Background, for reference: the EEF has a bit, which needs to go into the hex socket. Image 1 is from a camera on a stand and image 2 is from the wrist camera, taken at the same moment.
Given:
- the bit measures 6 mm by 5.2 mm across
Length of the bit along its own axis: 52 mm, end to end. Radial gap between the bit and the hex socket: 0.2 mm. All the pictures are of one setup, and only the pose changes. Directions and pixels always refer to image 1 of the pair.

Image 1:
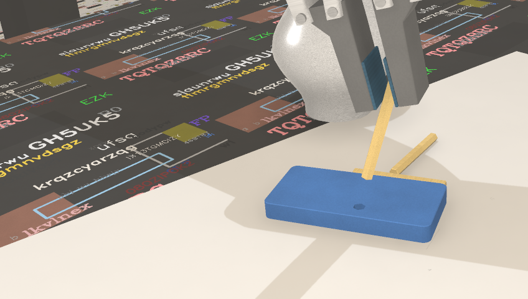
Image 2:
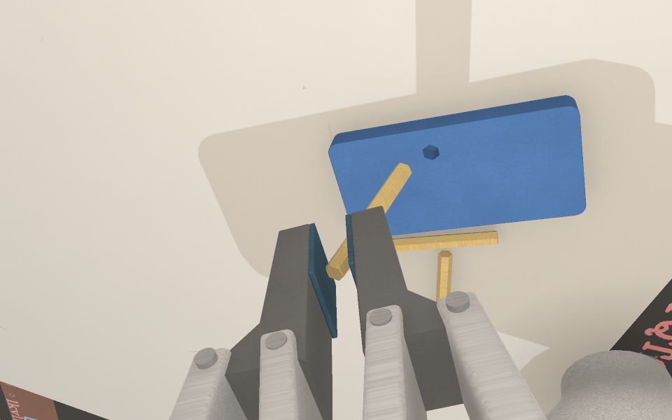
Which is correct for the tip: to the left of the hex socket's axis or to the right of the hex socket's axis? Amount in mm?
4 mm right
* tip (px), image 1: [366, 177]
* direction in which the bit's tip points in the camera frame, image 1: [-0.16, 0.84, 0.52]

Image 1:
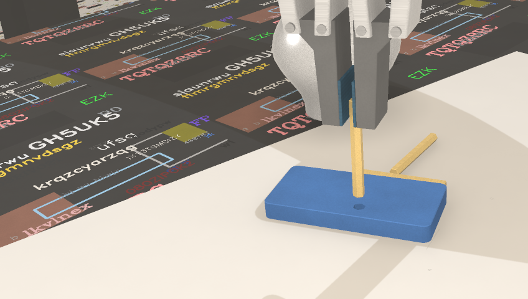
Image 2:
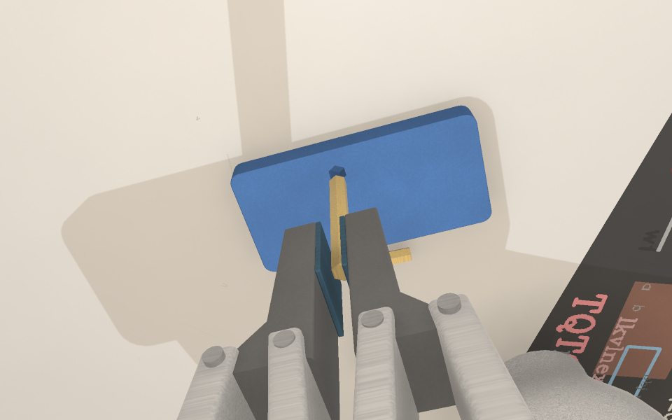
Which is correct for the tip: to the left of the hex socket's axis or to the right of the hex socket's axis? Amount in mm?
0 mm
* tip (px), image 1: [358, 195]
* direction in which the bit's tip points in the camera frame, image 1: [0.09, 0.89, 0.44]
